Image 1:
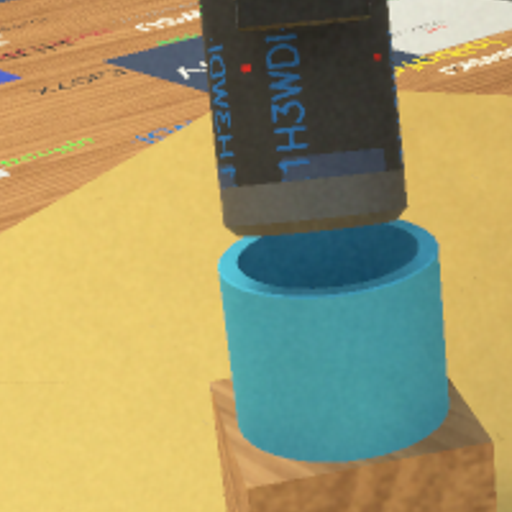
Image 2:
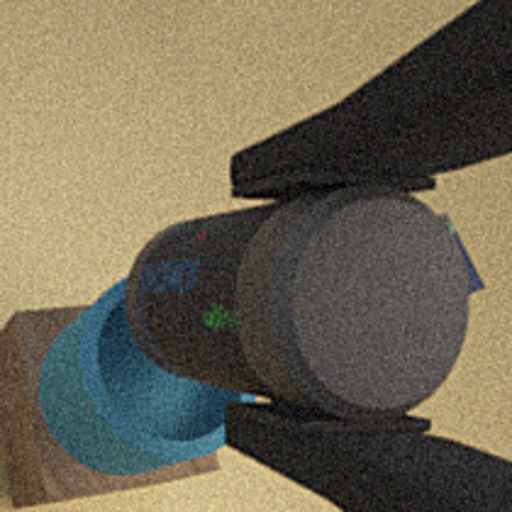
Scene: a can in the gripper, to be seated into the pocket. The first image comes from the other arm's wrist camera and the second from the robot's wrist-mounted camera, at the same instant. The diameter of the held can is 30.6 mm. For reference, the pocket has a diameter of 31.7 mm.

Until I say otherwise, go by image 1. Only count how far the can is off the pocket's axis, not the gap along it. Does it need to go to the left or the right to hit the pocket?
right
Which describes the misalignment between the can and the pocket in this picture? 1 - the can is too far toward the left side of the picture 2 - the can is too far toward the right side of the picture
1
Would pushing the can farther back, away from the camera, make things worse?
No
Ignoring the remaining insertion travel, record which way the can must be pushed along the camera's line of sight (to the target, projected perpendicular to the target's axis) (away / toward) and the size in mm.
Away, 10.1 mm
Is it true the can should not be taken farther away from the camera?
No
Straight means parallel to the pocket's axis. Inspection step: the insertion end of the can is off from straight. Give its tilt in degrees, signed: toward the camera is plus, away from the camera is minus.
18.1°
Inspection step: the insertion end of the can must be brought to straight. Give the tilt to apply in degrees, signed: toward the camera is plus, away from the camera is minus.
-18.1°
